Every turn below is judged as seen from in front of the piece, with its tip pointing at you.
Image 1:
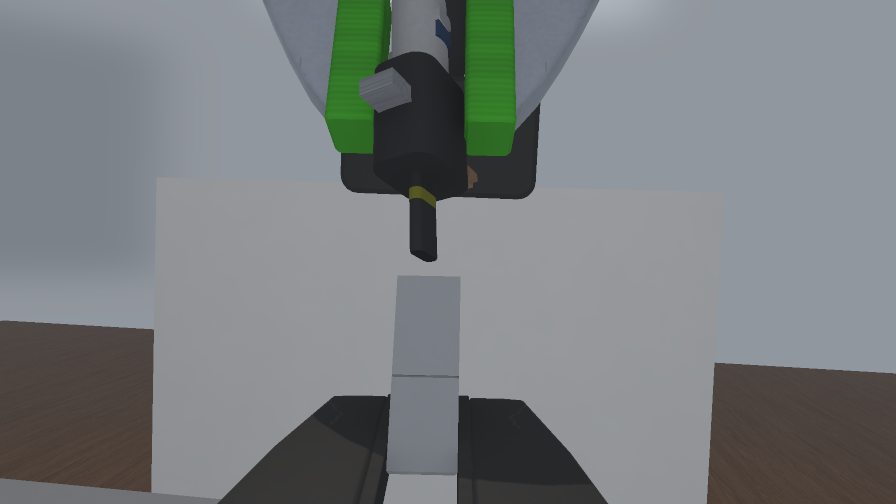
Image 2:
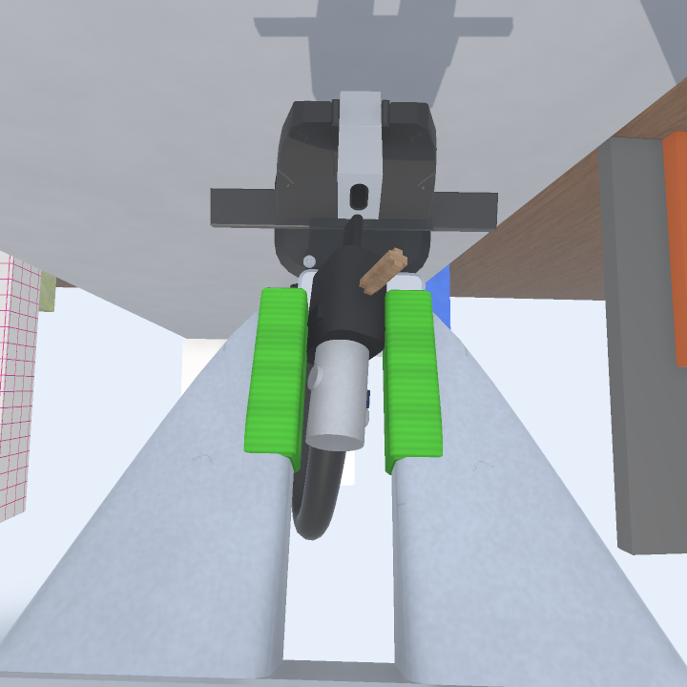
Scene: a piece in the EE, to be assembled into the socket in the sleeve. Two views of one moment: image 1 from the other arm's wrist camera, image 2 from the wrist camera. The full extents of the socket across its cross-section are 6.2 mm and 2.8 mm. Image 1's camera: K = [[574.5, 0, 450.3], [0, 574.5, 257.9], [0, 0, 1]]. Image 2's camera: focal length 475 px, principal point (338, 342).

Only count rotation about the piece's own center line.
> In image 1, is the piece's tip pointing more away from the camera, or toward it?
Toward
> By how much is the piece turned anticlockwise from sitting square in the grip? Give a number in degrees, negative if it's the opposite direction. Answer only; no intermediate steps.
27.4
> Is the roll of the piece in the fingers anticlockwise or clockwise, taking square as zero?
Anticlockwise
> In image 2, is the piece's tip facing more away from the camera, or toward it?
Away
